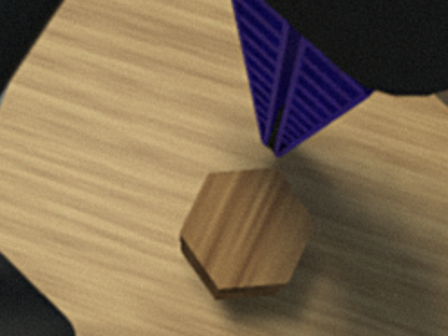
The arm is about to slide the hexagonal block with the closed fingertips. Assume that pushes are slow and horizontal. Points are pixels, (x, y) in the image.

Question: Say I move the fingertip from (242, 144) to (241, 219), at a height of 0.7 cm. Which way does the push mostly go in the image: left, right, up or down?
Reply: down

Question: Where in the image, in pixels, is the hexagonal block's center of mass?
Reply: (243, 238)

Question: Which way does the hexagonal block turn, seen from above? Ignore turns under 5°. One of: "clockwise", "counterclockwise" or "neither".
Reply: neither
